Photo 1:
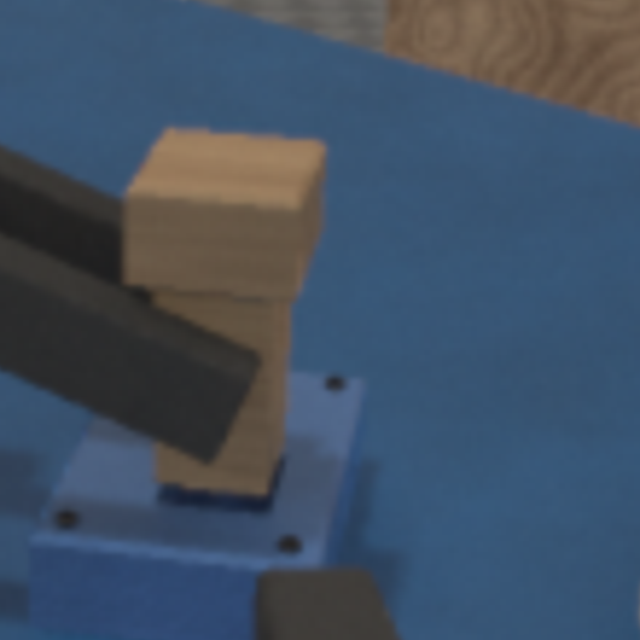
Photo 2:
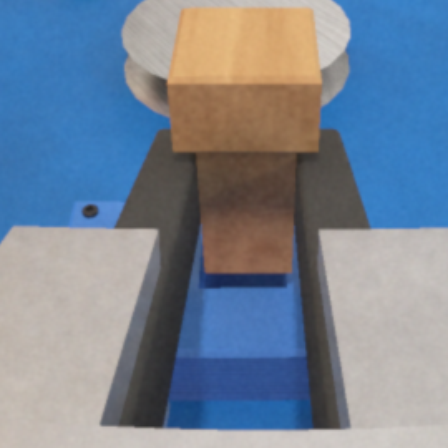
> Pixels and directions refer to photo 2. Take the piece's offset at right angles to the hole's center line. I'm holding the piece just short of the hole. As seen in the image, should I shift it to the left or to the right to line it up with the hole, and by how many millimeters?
To the left, 1.5 mm

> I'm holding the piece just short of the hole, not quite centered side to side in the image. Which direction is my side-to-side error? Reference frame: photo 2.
Rightward.

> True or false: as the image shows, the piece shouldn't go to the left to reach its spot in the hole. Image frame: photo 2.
False
